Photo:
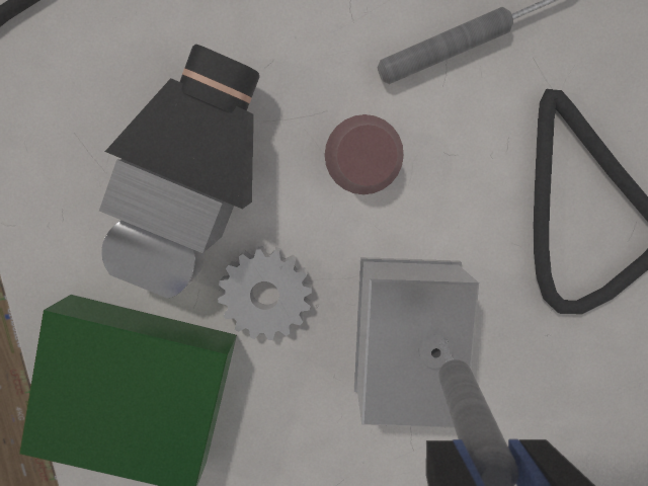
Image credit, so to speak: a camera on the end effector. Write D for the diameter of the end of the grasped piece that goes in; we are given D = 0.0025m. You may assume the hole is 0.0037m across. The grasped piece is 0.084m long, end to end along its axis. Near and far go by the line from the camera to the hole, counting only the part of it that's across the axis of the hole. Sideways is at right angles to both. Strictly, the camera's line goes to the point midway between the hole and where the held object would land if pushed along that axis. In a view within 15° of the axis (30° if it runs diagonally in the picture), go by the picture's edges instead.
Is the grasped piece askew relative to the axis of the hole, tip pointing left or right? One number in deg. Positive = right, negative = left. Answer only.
4
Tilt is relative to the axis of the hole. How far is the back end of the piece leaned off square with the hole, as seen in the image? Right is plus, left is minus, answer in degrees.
-4°
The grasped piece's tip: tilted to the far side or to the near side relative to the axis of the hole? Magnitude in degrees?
3 deg to the far side
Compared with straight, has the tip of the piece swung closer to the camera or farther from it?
farther
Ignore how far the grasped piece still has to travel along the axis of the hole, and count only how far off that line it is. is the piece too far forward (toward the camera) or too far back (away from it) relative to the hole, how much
too far forward, 4.1 mm
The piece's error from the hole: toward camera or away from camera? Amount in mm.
Toward camera, 4.1 mm.
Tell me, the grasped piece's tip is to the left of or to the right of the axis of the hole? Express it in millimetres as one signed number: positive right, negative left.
4.1
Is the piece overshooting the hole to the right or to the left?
right
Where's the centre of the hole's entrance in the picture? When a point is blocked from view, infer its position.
[436, 353]
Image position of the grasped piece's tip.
[441, 340]
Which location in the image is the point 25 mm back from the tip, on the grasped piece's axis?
[452, 366]
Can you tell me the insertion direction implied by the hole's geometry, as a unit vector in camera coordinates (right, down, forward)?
[0.00, -0.18, 0.98]
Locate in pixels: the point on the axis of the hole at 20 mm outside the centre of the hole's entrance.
[448, 376]
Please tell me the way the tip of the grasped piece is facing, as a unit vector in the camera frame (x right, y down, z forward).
[0.09, -0.16, 0.98]
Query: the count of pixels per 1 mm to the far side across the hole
2.5
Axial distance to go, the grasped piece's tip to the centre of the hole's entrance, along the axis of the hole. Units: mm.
1.1 mm
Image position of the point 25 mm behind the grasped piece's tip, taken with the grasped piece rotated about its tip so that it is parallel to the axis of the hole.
[458, 368]
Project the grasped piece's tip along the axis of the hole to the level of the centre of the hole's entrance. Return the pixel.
[440, 338]
